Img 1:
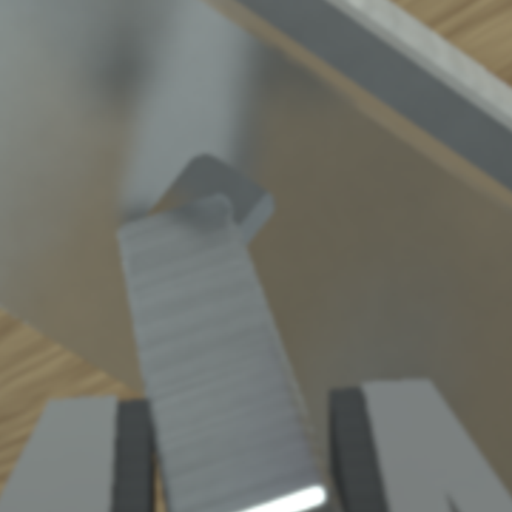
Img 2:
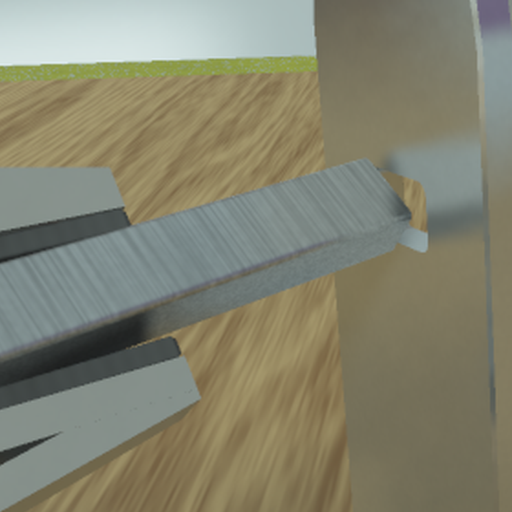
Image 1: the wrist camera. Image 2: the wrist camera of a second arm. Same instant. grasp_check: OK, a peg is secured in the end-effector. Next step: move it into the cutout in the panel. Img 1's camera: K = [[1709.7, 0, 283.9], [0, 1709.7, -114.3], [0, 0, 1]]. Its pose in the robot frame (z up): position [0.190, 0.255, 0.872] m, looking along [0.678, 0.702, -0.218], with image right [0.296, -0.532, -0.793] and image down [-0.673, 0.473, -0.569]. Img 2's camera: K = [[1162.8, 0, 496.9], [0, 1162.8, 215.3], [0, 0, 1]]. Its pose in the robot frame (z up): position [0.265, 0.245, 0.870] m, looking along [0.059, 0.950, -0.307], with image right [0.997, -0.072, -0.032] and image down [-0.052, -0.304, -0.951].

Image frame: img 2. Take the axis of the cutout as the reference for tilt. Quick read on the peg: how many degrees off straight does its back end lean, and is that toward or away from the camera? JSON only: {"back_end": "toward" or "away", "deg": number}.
{"back_end": "toward", "deg": 8}
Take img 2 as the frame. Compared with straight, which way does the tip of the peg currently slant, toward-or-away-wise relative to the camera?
Away from the camera
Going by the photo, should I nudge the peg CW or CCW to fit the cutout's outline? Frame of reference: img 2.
Nudge it 37° CCW.
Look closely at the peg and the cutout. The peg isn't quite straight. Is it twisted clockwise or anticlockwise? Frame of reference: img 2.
clockwise
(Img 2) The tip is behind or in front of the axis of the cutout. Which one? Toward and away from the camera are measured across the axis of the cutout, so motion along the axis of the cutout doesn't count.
Behind
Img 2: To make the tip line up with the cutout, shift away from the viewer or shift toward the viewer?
Toward
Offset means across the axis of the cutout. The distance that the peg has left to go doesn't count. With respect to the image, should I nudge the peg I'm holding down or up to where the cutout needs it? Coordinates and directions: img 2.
down
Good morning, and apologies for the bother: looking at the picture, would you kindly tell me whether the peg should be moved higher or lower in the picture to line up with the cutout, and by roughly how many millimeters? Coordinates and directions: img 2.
Lower, by 1.1 mm
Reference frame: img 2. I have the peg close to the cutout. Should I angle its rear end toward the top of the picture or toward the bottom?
Top
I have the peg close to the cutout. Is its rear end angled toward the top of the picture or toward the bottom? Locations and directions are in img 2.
Bottom
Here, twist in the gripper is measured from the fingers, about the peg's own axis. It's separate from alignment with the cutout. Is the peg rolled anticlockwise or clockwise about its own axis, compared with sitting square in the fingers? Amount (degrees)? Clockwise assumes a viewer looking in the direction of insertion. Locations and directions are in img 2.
15° anticlockwise
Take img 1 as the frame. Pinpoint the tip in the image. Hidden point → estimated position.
(182, 246)
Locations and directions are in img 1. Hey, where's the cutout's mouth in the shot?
(202, 222)
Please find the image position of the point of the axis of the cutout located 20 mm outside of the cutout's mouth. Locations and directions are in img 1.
(207, 363)
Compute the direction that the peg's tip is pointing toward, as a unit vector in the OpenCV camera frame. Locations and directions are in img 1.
[-0.16, -0.16, 0.97]
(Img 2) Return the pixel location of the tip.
(380, 203)
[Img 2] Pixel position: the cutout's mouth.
(399, 209)
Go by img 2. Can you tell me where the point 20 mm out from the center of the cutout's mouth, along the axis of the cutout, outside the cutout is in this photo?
(229, 253)
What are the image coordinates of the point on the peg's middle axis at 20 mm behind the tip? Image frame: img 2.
(227, 254)
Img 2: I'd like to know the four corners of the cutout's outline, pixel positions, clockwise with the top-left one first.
(370, 165), (424, 183), (428, 255), (375, 233)
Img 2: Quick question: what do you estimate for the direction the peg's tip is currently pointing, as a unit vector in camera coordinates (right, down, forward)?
[0.67, -0.25, 0.70]
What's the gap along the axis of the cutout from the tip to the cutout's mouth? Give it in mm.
0.9 mm
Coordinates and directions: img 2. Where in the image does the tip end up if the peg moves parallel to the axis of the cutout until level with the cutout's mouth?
(387, 201)
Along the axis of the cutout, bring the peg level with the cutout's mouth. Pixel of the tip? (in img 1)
(182, 240)
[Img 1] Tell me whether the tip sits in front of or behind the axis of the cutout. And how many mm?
1.5 mm behind
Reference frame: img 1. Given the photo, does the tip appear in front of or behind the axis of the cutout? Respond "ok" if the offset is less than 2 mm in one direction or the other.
ok
